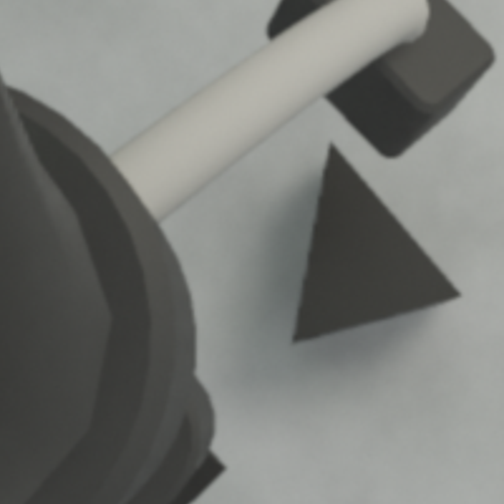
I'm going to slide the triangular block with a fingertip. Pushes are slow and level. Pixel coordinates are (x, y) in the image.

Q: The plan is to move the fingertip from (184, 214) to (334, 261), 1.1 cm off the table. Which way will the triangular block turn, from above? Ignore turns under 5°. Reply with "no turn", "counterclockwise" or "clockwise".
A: no turn
